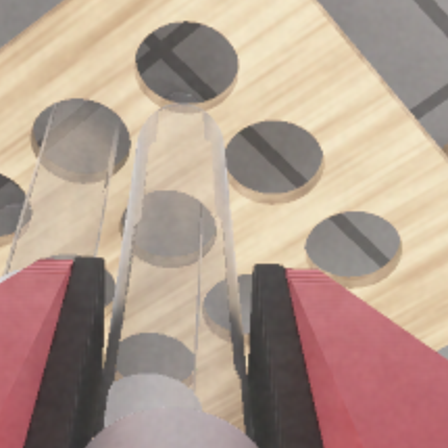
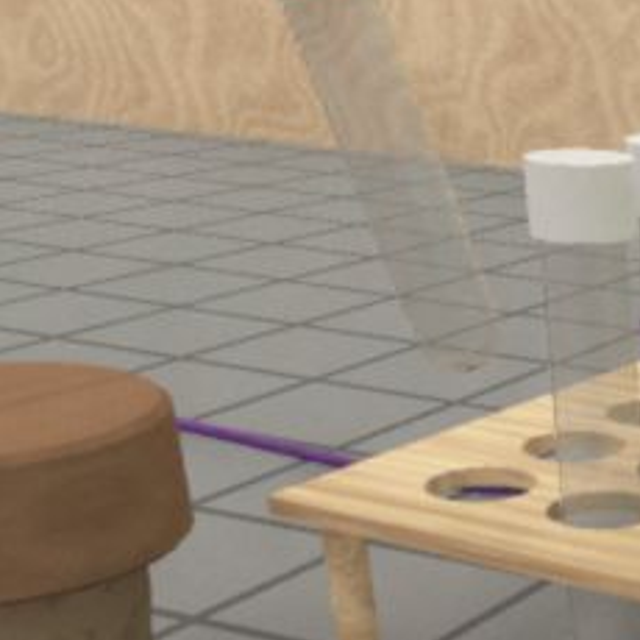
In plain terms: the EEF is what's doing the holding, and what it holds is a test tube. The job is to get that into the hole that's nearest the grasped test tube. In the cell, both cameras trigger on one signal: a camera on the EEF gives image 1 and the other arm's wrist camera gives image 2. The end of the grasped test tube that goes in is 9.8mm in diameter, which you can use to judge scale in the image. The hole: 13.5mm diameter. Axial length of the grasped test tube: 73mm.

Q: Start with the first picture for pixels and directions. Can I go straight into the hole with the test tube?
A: No. Swing the test tube's tail end 14.8° to the far side, pivoting on its tip. Then push it straight in.

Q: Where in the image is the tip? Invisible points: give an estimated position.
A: [180, 133]

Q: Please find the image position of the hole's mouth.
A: [186, 68]

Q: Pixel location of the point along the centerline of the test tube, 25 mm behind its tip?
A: [178, 219]

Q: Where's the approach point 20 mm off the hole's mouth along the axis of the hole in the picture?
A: [178, 157]

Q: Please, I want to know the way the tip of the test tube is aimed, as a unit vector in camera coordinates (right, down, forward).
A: [0.02, -0.22, 0.98]

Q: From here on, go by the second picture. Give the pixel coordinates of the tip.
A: [473, 368]

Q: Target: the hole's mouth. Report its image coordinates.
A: [481, 483]

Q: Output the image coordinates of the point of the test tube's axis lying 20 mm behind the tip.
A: [408, 202]

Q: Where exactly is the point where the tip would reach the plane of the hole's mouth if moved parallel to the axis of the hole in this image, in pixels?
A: [485, 483]

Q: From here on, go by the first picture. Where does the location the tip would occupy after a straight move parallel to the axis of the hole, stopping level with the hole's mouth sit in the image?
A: [186, 71]
